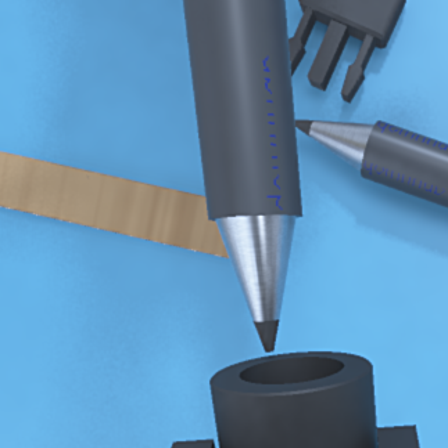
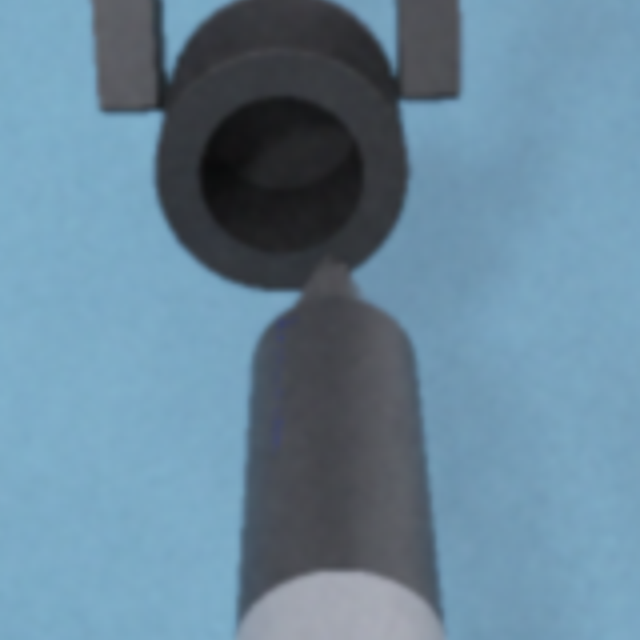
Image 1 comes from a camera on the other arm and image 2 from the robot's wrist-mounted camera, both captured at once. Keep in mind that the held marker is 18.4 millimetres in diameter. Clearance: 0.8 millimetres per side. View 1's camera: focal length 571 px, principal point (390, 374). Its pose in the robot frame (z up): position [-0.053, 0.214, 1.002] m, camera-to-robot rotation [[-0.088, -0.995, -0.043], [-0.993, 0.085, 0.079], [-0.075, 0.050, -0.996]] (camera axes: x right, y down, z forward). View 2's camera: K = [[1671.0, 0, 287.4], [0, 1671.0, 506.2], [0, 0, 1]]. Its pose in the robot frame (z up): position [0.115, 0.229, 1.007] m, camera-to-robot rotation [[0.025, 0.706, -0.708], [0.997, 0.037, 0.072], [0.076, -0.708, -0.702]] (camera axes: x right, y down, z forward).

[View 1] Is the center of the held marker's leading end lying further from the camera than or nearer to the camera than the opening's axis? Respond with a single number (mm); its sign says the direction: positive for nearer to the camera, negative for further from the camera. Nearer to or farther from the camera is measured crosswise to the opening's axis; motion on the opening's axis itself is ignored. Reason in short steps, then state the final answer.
View 1: leading end at (269, 351), opening at (292, 369)
View 2: leading end at (331, 260), opening at (281, 176)
Let g be the gap along the axis, d the offset away from view 1's camera, and s the offset to the right in view 1
s ≈ -4.1 mm
In view 1 it looks 4.2 mm out along the axis: 0.97 g + 0.24 d = 4.2
In view 2 it looks 9.9 mm out along the axis: 0.36 g + 0.91 d + 0.2 s = 9.9
Solving: g = 1.6 mm, d = 11.2 mm
Final answer: -11.2
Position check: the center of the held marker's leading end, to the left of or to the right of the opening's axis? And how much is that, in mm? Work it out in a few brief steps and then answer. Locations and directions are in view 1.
Leading end at (269, 351), opening at (292, 369)
Gap along the axis ≈ 1.6 mm
Pushed straight in, it lands at (270, 358)
Its miss has a component of 20.7 px to the left
Scale that way ≈ 5.07 px/mm
Offset = 20.7 / 5.07 = 4.1 mm
Final answer: left, 4.1 mm
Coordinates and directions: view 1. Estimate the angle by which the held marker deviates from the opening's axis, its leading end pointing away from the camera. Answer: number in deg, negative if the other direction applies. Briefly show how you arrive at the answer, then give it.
Leading end at (269, 351)
50 mm back along its center line: (244, 93)
If it were straight, that would be at (238, 90)
The difference has a component of 2.8 px further from the camera
At about 1.2 px/mm, that's 2.8 / 1.2 = 2.3 mm
Its rear end leans asin(2.3 / 50) = 3° that way, so its leading end points nearer to the camera
Final answer: -3
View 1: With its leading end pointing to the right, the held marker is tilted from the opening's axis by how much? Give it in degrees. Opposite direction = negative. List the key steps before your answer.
Leading end at (269, 351)
50 mm back along its center line: (244, 93)
If it were straight, that would be at (238, 90)
The difference has a component of 4.6 px to the right
At about 5.47 px/mm, that's 4.6 / 5.47 = 0.8 mm
Its rear end leans asin(0.8 / 50) = 1° that way, so its leading end points to the left
Final answer: -1
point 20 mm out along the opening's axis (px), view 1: (281, 264)
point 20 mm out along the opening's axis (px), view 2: (280, 242)
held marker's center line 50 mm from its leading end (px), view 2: (336, 488)
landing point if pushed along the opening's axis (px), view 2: (331, 255)
